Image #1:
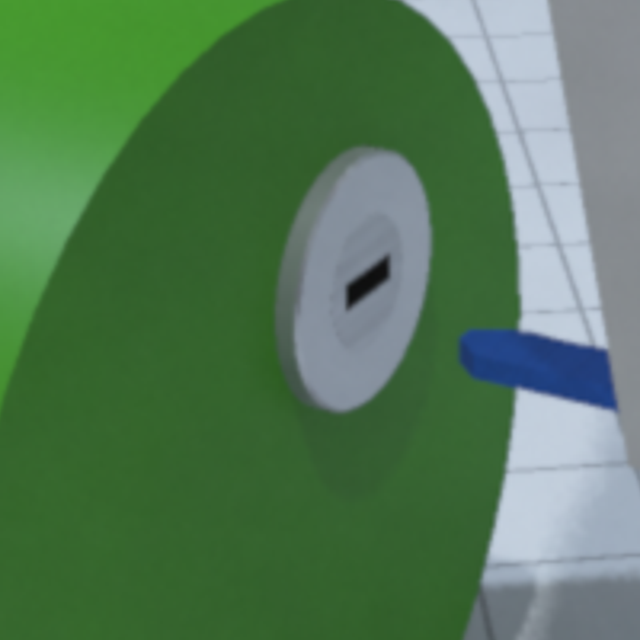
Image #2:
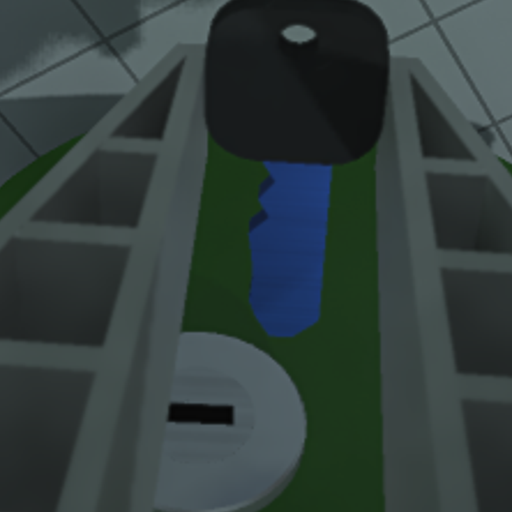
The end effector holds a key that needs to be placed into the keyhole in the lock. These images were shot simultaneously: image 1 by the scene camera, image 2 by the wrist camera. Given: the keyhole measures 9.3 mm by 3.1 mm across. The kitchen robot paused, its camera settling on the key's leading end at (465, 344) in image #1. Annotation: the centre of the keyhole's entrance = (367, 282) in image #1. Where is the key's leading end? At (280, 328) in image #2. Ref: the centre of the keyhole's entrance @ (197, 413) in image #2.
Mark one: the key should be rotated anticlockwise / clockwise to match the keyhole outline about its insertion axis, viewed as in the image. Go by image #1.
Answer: anticlockwise
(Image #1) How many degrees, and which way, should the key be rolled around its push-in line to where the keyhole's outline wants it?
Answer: 3.8° counterclockwise.
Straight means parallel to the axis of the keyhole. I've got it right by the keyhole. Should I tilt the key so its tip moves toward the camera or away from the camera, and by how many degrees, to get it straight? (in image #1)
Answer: Tip away from the camera, 2.7°
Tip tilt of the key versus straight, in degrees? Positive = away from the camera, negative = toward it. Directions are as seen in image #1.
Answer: -2.7°
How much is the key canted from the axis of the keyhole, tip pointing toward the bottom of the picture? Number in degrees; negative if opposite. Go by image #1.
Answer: -0.7
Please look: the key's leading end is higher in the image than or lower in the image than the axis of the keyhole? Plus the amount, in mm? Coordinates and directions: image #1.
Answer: 4 mm lower
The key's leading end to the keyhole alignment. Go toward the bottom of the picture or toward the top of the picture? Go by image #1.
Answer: up
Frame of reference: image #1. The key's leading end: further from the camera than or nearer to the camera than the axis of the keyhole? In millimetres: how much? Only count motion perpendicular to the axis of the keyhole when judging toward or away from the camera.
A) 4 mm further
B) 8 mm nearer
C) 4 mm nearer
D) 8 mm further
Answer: B
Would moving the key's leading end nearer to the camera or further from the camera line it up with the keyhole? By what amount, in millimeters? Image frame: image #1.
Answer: 8 mm further
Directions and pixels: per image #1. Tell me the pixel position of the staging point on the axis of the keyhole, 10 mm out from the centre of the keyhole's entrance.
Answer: (451, 300)
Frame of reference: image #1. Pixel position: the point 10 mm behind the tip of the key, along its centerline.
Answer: (556, 366)
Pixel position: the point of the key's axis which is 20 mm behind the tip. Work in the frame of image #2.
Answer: (288, 197)
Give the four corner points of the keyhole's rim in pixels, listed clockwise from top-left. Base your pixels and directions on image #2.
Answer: (162, 402), (234, 405), (233, 425), (160, 422)
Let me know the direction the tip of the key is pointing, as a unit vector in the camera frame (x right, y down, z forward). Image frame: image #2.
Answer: [-0.03, 0.87, 0.49]
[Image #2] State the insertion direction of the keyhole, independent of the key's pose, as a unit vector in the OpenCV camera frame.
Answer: [-0.07, 0.85, 0.52]
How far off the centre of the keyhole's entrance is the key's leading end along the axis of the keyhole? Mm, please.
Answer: 17 mm
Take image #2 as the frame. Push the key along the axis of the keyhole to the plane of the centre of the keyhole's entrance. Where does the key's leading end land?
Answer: (270, 419)
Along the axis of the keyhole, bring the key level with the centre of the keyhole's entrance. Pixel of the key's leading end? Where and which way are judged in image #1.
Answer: (321, 313)
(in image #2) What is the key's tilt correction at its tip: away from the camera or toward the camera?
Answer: The tip needs 1.8° away from the camera.
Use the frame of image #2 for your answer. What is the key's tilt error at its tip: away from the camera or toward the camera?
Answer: The tip is off by 1.8° toward the camera.
